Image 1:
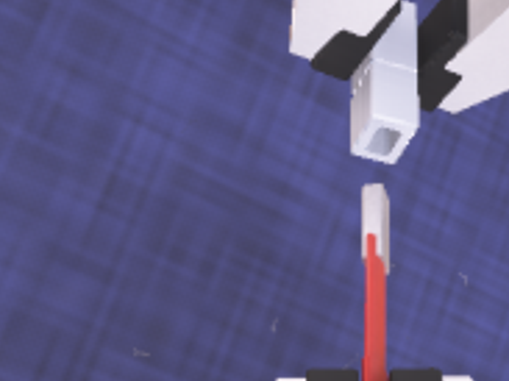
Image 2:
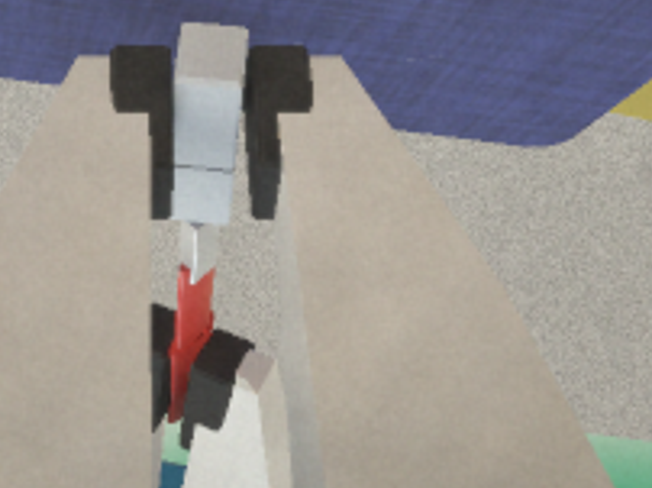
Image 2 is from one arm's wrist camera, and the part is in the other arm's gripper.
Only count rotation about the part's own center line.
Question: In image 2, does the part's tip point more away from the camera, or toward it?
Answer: toward
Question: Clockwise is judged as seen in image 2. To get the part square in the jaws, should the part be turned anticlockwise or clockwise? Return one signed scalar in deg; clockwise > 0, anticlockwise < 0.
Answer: -17
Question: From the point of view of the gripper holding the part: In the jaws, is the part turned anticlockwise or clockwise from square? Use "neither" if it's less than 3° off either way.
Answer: anticlockwise
